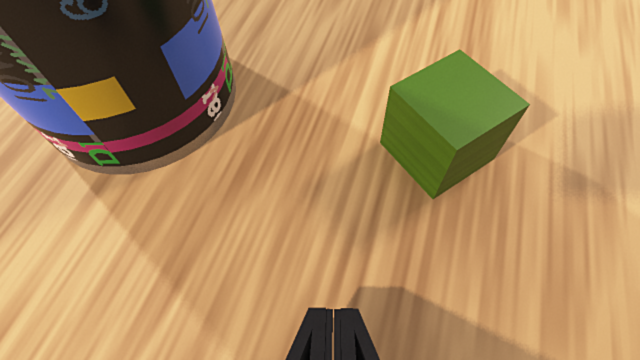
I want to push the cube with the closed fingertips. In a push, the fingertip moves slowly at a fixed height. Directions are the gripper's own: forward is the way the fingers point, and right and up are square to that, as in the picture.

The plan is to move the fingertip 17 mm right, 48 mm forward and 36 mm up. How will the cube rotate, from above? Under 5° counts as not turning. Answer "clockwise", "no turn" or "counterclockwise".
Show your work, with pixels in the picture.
The push goes from (333, 322) to (391, 119).
In the picture, it goes mostly up.
The center of mass is at (446, 125). Projected to the push's height, it's at (444, 130).
The push's line passes left of the center of mass.
Pushing up, left of the center of mass, turns it clockwise.
Answer: clockwise
